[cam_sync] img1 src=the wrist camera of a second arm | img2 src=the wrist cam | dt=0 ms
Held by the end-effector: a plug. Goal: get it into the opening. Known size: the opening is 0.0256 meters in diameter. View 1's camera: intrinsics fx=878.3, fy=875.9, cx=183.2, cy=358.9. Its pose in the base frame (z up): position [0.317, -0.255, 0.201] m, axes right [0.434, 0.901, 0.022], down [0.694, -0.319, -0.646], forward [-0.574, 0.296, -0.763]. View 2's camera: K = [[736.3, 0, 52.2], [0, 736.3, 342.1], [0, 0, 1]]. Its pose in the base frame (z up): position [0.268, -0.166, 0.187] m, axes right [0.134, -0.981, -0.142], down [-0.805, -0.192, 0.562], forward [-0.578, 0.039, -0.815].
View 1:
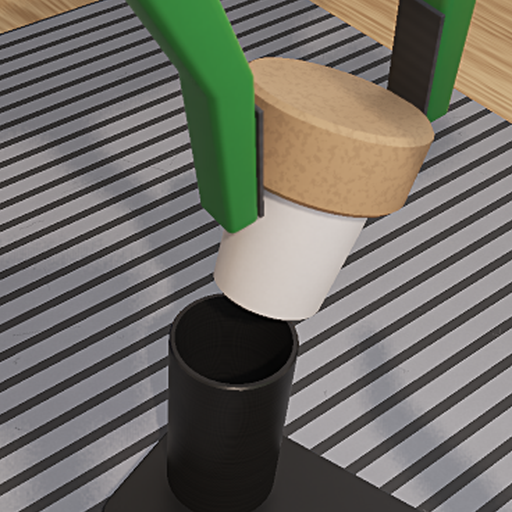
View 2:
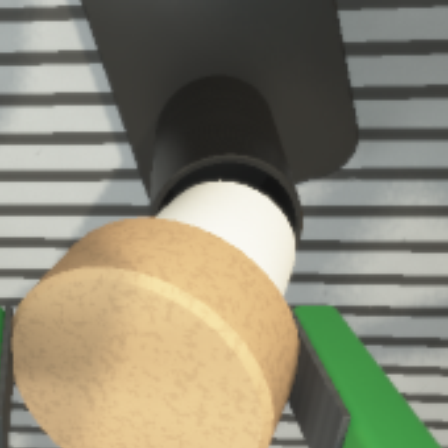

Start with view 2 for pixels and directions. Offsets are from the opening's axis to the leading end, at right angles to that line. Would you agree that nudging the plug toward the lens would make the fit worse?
Yes
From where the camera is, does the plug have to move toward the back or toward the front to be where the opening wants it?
back
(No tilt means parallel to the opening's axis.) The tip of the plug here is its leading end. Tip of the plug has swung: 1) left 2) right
2
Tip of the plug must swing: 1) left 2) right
1
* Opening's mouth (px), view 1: (233, 337)
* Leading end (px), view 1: (267, 287)
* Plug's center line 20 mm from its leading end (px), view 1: (301, 196)
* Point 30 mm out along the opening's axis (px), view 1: (244, 232)
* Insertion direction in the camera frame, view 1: [-0.02, 0.65, 0.76]
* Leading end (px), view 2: (225, 245)
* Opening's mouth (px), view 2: (223, 228)
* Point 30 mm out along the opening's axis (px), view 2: (233, 315)
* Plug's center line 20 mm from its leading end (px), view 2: (181, 312)
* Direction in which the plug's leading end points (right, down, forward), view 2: [0.47, -0.56, 0.69]
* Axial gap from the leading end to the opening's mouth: 20.0 mm
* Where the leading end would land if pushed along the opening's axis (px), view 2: (220, 195)
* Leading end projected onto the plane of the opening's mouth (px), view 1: (258, 354)
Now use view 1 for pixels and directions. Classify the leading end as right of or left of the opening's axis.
Right
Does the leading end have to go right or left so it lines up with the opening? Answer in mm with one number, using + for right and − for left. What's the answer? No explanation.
-5.5
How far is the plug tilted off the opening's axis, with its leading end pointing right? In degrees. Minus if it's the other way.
-12
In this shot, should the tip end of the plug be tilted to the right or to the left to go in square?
It should be tilted to the right.
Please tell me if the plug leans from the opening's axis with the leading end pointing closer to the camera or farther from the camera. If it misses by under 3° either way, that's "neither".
Closer
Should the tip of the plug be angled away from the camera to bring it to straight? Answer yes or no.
yes
